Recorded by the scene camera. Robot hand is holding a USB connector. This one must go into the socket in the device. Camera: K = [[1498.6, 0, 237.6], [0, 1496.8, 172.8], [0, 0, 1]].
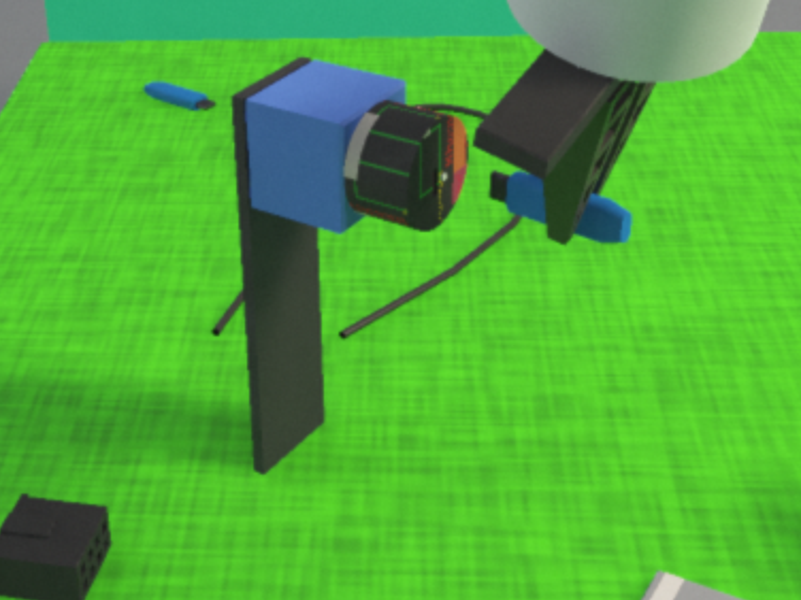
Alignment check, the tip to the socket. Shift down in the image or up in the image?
down
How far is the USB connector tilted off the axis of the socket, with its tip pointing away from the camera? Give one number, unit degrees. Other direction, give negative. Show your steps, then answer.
Tip at (491,184)
30 mm back along its center line: (587,215)
If it were straight, that would be at (595,211)
The difference has a component of 5.6 px toward the camera
At about 1.44 px/mm, that's 5.6 / 1.44 = 3.9 mm
Its rear end leans asin(3.9 / 30) = 7° that way, so its tip points away from the camera
=> 7
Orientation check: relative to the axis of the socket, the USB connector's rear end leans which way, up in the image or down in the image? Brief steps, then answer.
Tip at (491,184)
30 mm back along its center line: (587,215)
If it were straight, that would be at (595,211)
The difference has a component of 5.5 px down in the image
At about 3.91 px/mm, that's 5.5 / 3.91 = 1.4 mm
Its rear end leans asin(1.4 / 30) = 3° that way, so its tip points up in the image
=> down
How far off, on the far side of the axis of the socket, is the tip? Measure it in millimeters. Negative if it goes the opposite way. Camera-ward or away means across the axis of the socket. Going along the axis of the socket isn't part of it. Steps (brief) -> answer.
Tip at (491,184), socket at (435,182)
Gap along the axis ≈ 12.8 mm
Pushed straight in, it lands at (450,173)
Its miss has a component of 11.8 px away from the camera
Scale that way ≈ 1.67 px/mm
Offset = 11.8 / 1.67 = 7.1 mm
=> 7.1
